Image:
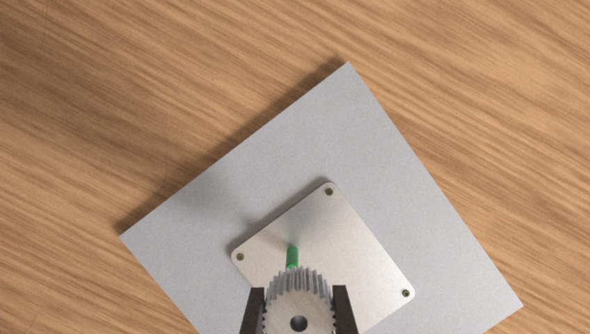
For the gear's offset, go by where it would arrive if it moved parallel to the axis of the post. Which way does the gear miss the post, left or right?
right

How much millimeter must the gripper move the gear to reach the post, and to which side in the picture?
3.4 mm to the left
